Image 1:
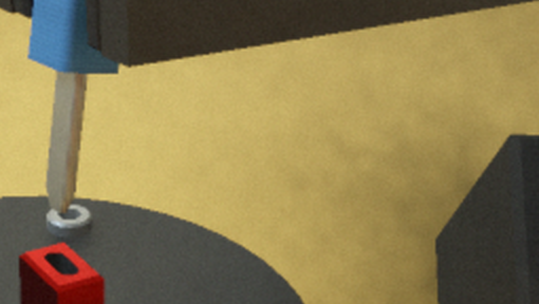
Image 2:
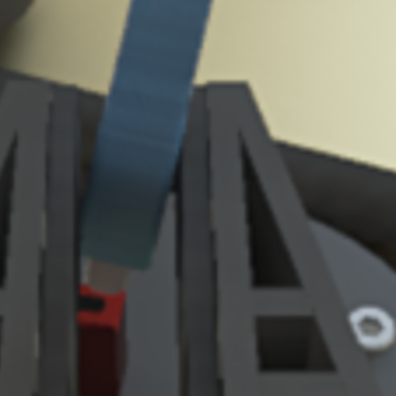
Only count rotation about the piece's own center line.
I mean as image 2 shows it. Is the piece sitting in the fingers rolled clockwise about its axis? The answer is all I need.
Yes
